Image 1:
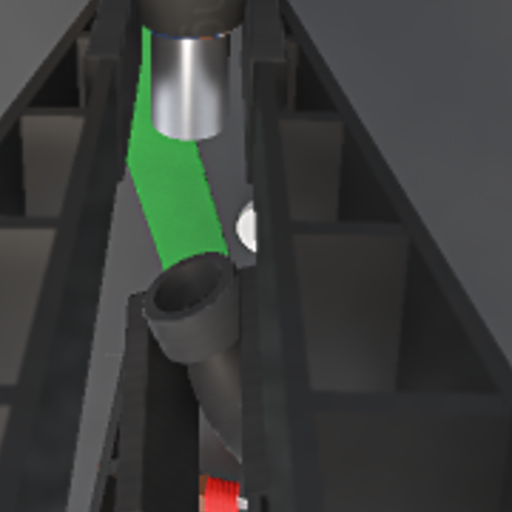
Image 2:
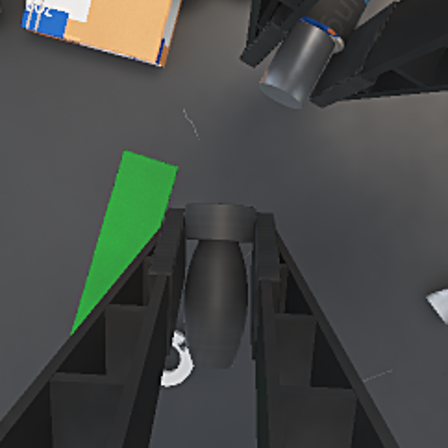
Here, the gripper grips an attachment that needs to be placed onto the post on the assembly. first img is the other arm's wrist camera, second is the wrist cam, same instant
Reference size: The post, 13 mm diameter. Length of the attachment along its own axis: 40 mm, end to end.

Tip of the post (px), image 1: (189, 119)
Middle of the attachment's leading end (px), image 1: (187, 285)
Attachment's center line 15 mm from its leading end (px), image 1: (221, 350)
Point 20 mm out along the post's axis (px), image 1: (188, 218)
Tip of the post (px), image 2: (280, 96)
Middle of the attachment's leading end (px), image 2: (220, 206)
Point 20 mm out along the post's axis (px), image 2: (244, 161)
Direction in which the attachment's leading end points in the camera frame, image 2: [0.05, -0.99, 0.12]
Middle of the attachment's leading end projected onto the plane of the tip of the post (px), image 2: (281, 95)
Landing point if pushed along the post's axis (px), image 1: (189, 123)
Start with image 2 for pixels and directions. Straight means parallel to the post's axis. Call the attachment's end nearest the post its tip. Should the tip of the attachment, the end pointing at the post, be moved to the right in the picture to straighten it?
Yes
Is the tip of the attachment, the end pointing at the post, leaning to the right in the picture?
No
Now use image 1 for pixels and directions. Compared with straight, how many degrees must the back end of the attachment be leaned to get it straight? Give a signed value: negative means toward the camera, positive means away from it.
+5°
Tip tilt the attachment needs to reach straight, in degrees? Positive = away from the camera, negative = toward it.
-5°
